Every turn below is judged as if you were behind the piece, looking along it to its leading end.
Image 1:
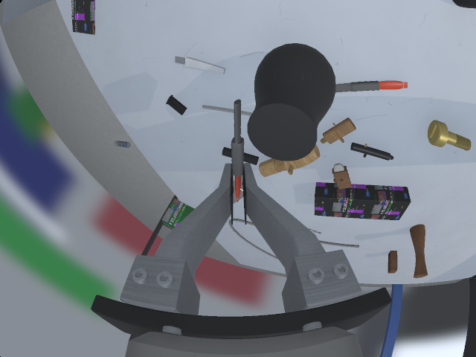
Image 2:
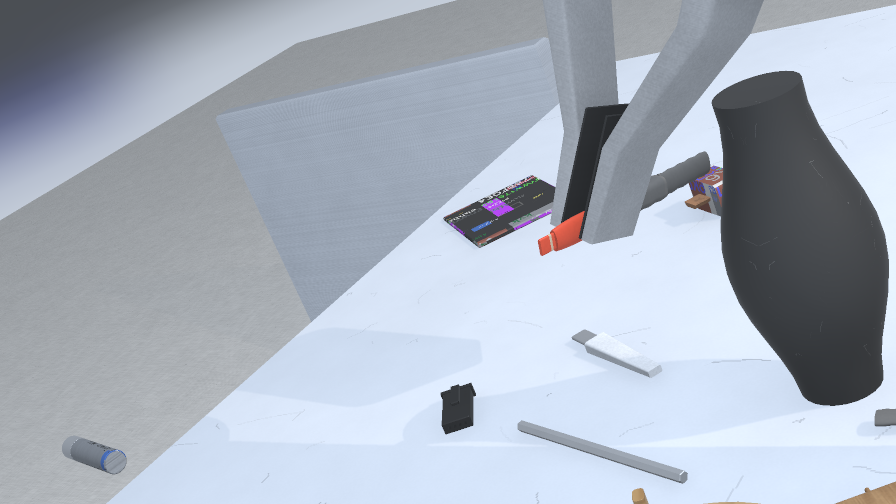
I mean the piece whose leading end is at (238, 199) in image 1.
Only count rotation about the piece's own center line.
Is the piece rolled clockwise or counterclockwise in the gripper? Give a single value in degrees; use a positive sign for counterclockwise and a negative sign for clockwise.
-15.2

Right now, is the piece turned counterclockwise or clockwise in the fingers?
Clockwise
